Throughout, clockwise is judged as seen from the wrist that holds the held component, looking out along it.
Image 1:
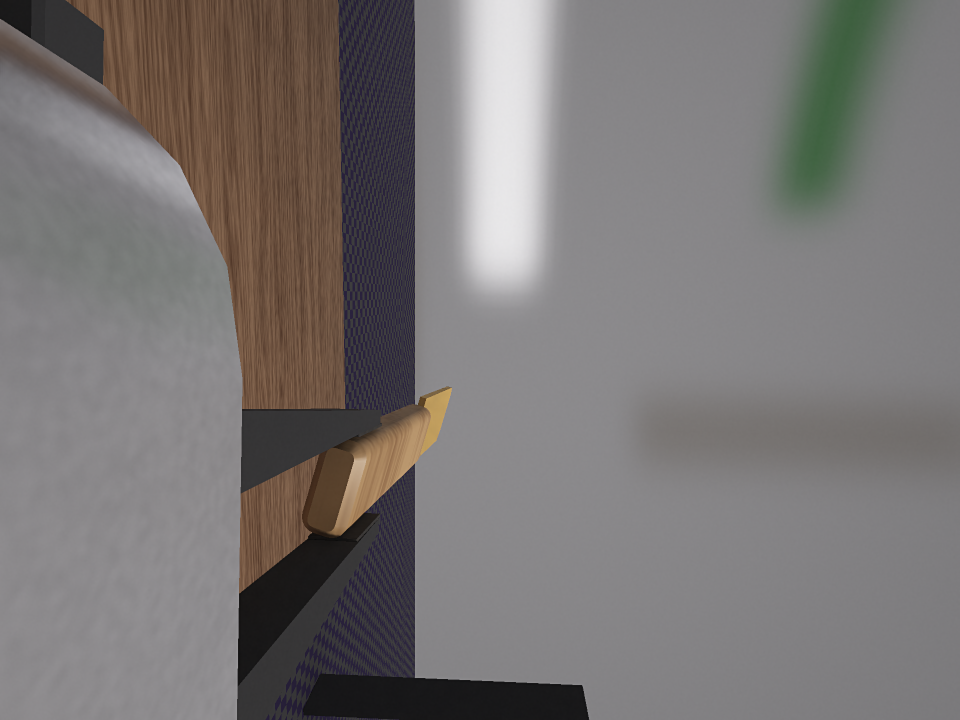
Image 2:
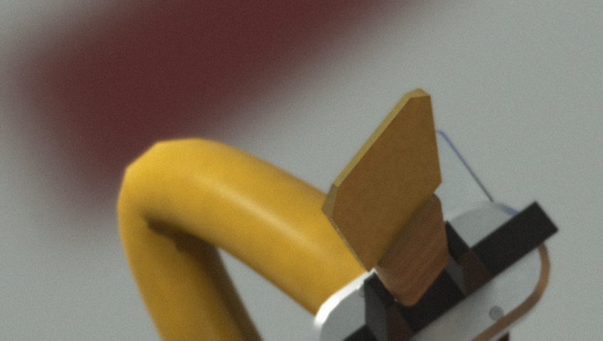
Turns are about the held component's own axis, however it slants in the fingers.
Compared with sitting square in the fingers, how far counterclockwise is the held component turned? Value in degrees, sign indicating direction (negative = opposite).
-15.6
